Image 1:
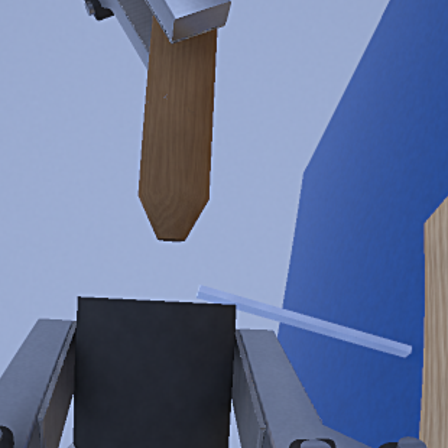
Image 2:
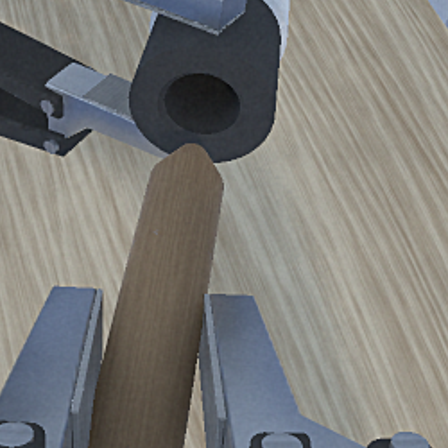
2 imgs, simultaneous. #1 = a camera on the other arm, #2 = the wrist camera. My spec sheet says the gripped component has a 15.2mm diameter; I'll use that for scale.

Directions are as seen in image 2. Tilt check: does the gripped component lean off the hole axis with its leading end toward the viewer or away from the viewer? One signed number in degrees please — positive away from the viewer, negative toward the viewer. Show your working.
If it were straight, the gripped component would be seen about 42° from end-on
It's seen about 42° from end-on
Its back end leans 42 - 42 = 0°
Final answer: 0
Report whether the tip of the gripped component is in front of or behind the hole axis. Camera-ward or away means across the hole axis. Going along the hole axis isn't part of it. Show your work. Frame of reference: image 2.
Image 2: leading end at (192, 153), hole at (201, 108)
Image 1: leading end at (171, 240), hole at (157, 300)
Let g be the gap along the axis, d the offset away from image 2's camera, and s the offset to the right in image 2
s ≈ 0.3 mm
In image 2 it looks 9.8 mm out along the axis: 0.62 g + 0.79 d = 9.8
In image 1 it looks 12.9 mm out along the axis: 1.0 g = 12.9
Solving: g = 12.9 mm, d = 2.3 mm
Final answer: behind
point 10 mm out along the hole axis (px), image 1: (159, 253)
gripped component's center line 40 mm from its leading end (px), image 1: (182, 65)
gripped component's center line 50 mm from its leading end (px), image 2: (151, 356)
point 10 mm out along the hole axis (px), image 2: (195, 136)
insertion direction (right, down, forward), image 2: [0.12, -0.76, 0.64]
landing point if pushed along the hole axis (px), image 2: (200, 116)
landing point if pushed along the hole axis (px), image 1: (168, 301)
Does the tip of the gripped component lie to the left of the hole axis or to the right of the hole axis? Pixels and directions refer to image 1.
right
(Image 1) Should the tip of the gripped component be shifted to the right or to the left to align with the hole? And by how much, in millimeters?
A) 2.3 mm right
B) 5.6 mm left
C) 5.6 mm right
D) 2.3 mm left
D
